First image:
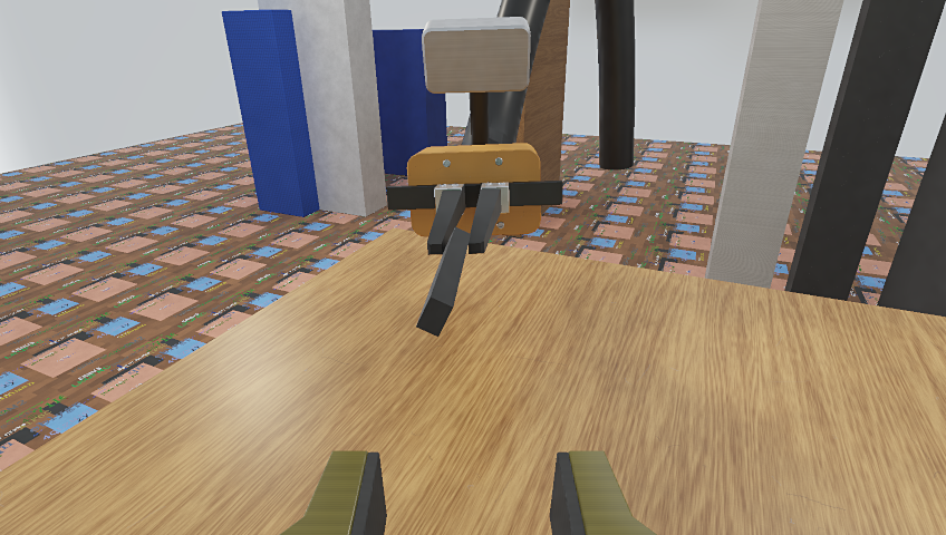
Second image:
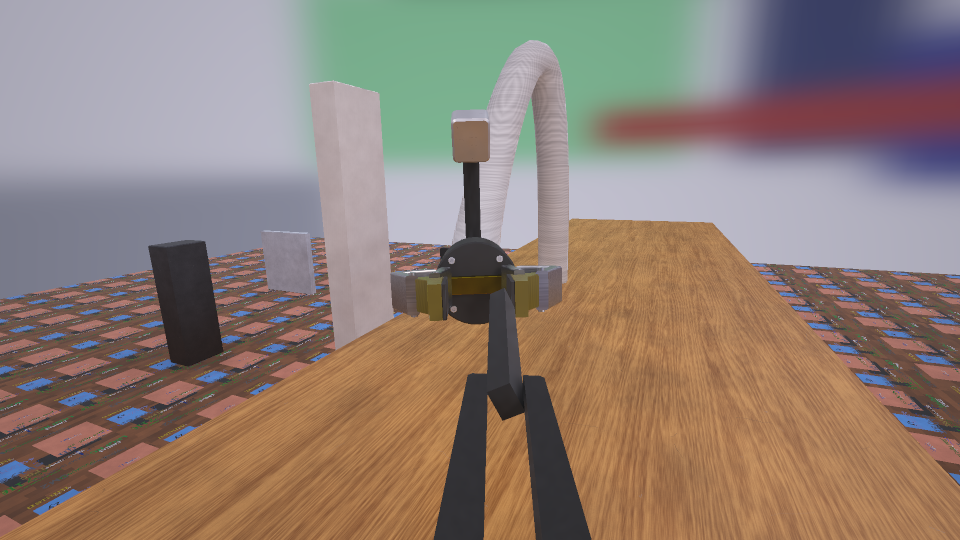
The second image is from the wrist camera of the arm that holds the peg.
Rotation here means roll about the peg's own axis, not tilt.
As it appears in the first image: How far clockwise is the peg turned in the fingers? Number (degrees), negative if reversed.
+28
